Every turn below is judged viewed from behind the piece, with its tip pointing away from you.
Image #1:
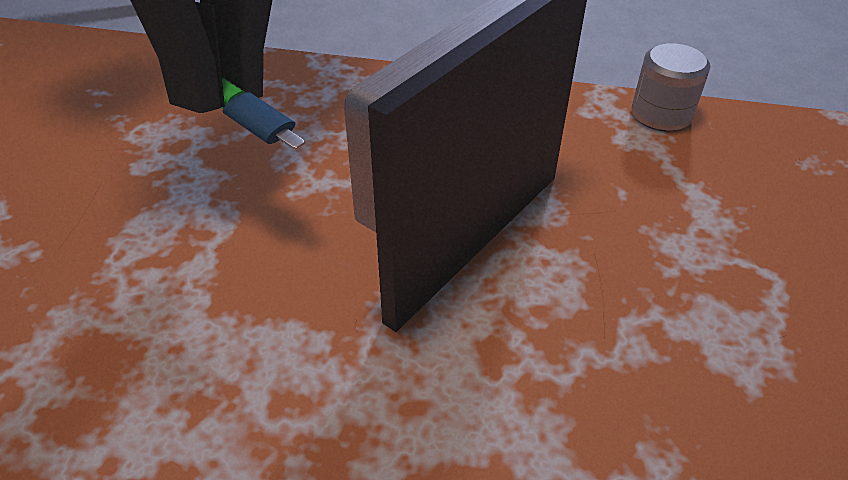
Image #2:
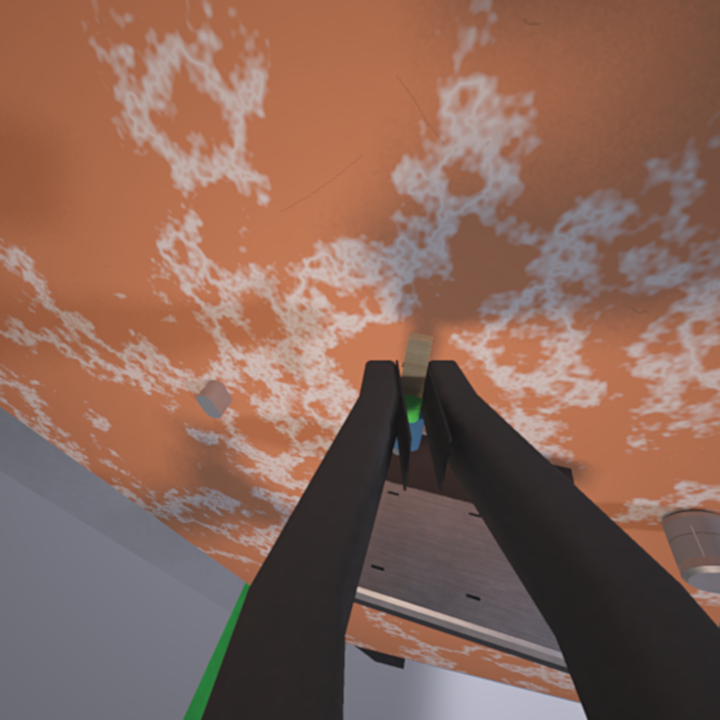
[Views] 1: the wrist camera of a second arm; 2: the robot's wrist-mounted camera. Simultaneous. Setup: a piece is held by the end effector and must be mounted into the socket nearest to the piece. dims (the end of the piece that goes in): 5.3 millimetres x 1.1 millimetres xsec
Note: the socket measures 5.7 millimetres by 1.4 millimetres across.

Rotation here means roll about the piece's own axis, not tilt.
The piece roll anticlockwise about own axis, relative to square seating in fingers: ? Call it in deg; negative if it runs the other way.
-16
